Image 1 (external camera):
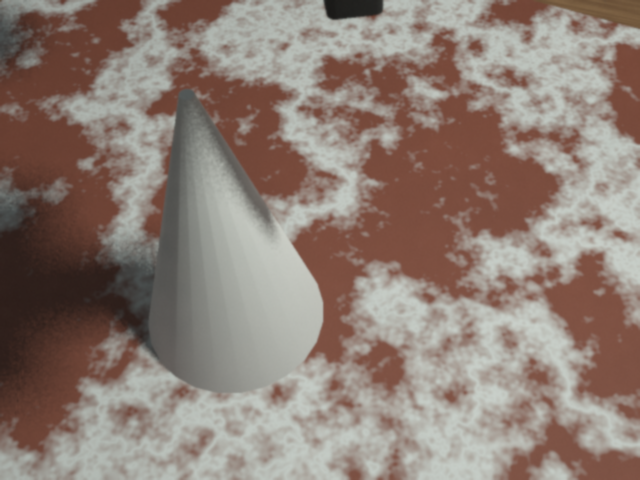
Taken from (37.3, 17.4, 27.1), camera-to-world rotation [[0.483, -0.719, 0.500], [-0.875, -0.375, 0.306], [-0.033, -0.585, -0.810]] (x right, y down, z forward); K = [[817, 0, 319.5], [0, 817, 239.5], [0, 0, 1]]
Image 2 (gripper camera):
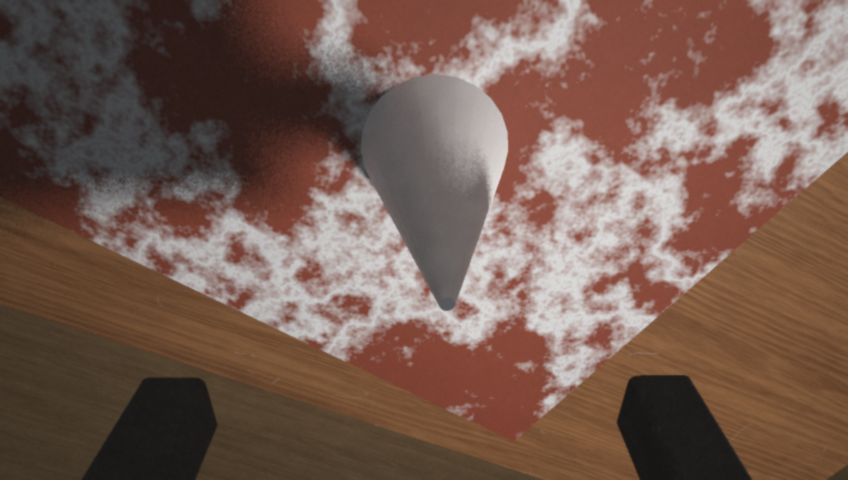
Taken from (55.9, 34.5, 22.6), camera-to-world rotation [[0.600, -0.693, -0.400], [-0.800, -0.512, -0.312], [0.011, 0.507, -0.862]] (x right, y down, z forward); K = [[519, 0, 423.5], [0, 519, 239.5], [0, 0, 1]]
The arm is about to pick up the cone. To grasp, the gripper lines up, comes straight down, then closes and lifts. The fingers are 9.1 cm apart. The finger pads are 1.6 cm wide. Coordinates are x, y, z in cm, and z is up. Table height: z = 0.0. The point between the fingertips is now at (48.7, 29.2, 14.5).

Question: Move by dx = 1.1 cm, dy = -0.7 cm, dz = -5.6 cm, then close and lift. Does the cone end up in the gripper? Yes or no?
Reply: Yes

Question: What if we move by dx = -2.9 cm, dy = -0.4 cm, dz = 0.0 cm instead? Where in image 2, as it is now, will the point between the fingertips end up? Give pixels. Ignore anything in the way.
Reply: (360, 477)

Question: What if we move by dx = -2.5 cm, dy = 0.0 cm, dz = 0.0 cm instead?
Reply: (357, 460)
